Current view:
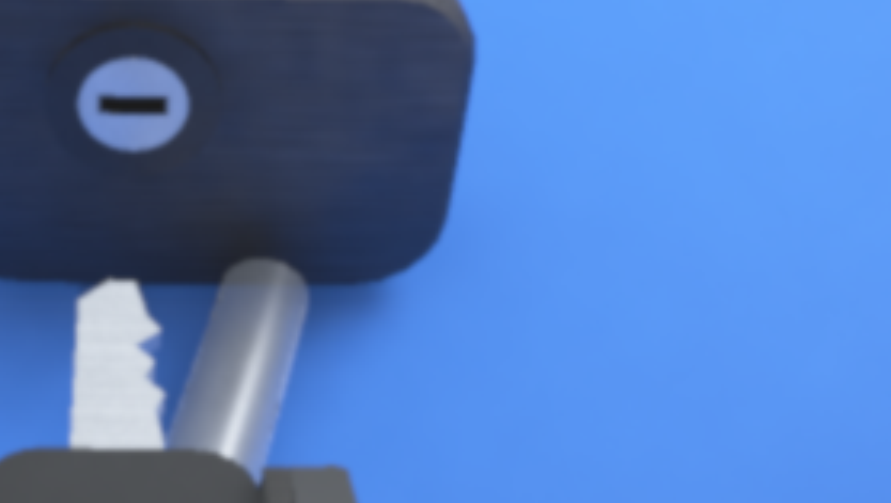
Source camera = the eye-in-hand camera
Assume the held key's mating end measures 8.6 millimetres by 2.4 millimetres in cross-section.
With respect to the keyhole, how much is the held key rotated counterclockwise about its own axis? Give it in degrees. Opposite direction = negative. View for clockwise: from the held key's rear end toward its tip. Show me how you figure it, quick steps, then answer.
Across its tip, its midline runs from (109, 289) to (134, 290)
Matched to the keyhole, that would run from (109, 289) to (134, 290)
So it's rolled about 0°
=> 0
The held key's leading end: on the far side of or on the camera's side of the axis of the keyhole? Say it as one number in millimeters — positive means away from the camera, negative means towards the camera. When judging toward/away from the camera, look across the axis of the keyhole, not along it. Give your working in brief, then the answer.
Tip at (121, 289), keyhole at (133, 105)
Gap along the axis ≈ 41.8 mm
Pushed straight in, it lands at (127, 80)
Its miss has a component of 24.7 px towards the camera
Scale that way ≈ 6.36 px/mm
Offset = 24.7 / 6.36 = 3.9 mm
=> -3.9
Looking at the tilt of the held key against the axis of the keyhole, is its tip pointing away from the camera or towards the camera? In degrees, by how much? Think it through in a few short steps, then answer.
If it were straight, the held key would be seen about 41° from end-on
It's seen about 41° from end-on
Its rear end leans 41 - 41 = 0°
=> 0°
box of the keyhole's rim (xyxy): [98, 94, 168, 115]
